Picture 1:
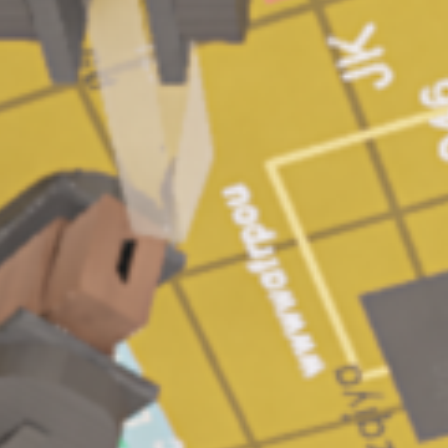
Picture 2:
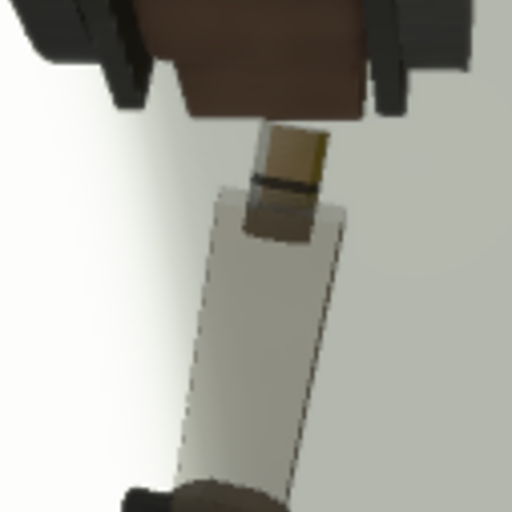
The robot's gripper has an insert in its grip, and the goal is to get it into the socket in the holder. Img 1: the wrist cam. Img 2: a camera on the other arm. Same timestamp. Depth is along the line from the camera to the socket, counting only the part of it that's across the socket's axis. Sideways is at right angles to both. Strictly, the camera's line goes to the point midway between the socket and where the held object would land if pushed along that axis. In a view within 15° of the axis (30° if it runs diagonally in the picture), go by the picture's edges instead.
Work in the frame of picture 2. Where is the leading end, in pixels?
(295, 126)
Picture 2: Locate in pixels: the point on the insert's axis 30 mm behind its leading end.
(236, 461)
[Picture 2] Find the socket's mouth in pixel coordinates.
(281, 74)
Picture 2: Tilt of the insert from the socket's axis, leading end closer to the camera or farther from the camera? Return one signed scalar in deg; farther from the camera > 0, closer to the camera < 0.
38.0
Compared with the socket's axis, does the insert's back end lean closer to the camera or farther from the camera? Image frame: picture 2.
Closer
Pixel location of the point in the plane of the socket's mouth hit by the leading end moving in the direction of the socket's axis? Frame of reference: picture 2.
(283, 62)
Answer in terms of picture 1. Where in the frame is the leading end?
(180, 228)
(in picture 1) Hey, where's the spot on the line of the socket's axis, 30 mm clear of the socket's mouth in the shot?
(310, 113)
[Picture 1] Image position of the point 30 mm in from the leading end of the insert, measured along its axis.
(144, 42)
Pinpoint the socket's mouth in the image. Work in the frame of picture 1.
(125, 258)
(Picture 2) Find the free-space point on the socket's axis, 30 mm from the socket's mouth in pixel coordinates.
(320, 279)
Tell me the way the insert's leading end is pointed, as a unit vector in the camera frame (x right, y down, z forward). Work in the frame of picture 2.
[0.19, -0.95, -0.24]
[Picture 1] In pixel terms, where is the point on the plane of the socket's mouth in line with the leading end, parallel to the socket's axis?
(134, 263)
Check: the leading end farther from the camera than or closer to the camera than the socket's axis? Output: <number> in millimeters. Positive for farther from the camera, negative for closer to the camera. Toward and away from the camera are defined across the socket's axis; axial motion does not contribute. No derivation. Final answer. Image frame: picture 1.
0.6
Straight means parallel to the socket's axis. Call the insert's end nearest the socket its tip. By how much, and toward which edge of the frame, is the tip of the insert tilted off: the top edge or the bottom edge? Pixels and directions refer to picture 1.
28.6° toward the bottom edge
